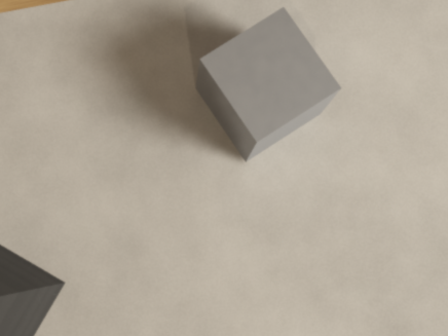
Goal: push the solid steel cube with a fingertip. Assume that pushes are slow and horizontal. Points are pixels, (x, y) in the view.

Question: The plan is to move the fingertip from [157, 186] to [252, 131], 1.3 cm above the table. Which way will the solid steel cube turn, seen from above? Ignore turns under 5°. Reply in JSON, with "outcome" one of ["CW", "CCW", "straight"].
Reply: {"outcome": "CCW"}
